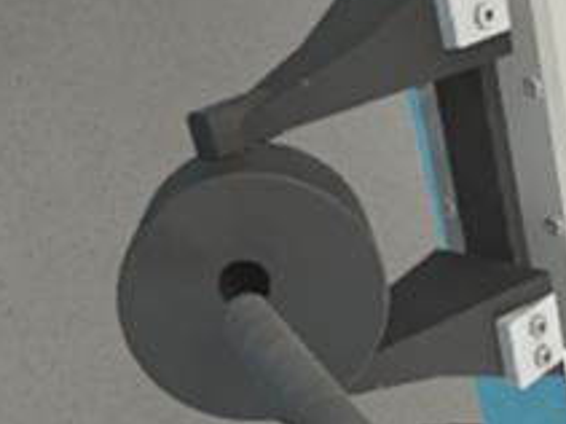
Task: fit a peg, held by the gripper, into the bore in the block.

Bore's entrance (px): (244, 284)
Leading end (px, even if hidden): (243, 315)
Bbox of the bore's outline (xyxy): [217, 259, 271, 309]
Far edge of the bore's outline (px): (242, 309)
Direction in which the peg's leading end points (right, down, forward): [-0.36, -0.26, 0.89]
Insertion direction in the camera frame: [-0.02, -0.29, 0.96]
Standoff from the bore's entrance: 7 mm
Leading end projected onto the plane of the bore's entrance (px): (245, 298)
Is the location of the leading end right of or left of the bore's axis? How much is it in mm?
0 mm
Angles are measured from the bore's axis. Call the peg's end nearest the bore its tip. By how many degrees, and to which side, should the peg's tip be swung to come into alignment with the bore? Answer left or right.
20 degrees, right
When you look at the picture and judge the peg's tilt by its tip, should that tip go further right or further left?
The tip should go further right.
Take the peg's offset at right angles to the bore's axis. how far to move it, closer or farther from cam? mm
closer, 3 mm
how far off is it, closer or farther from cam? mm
farther, 3 mm
